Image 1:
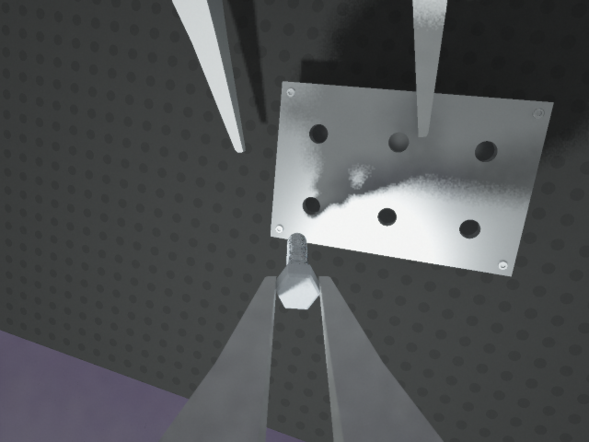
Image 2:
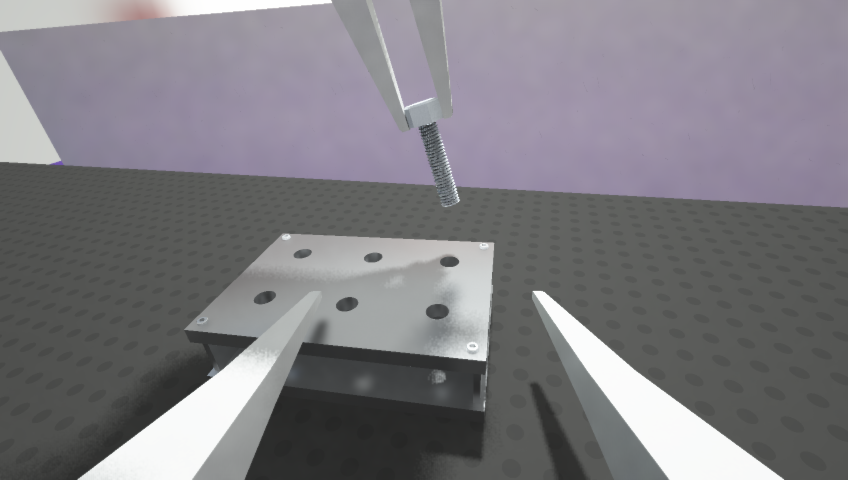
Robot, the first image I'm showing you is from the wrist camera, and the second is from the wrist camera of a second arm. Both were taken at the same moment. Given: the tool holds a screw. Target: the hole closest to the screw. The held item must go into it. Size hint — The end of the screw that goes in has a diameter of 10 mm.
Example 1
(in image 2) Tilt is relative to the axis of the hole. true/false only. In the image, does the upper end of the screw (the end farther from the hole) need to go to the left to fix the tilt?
false
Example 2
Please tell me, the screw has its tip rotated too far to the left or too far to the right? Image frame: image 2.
Too far to the right.
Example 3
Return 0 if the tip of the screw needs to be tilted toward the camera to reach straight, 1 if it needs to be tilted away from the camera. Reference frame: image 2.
1
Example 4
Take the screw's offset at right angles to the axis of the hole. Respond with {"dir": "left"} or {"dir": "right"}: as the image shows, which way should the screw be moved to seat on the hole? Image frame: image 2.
{"dir": "left"}
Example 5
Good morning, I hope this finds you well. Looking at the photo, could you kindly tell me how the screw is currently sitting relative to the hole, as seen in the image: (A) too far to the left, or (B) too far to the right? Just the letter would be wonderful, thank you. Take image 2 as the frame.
B
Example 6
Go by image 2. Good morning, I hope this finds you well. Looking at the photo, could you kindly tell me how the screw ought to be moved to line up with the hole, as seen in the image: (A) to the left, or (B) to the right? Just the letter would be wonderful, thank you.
A
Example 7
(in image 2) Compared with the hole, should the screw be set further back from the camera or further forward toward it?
Further forward
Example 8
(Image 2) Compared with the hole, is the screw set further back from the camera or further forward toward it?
Further back
